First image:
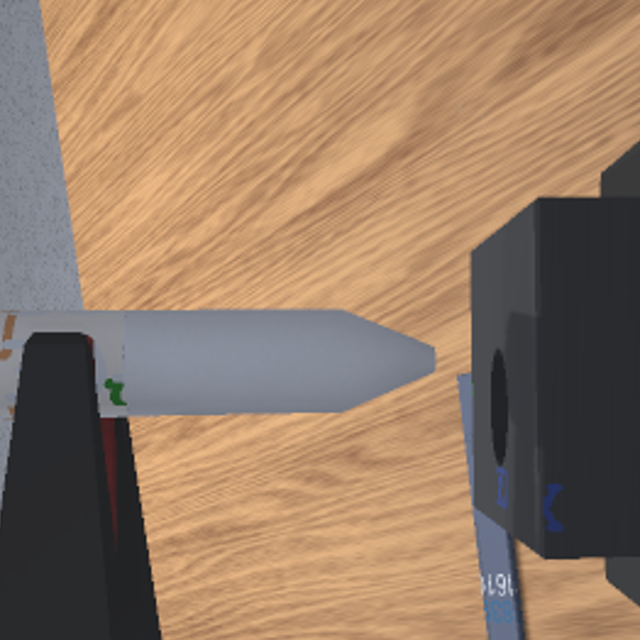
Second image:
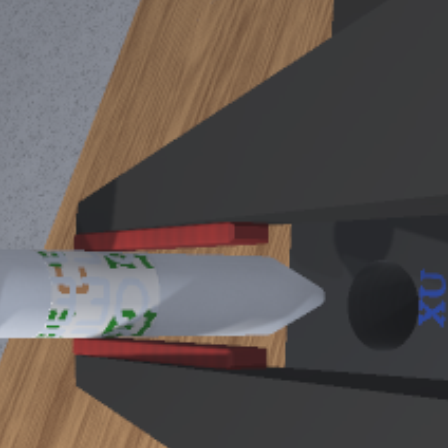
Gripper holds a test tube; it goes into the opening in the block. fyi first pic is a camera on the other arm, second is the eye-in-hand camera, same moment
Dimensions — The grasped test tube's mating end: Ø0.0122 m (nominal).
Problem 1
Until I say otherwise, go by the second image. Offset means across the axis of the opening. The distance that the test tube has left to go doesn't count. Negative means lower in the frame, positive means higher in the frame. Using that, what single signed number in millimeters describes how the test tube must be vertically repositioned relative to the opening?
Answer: -2 mm
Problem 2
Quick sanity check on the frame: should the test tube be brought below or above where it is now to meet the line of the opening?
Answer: Below
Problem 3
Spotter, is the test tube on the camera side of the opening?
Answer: No
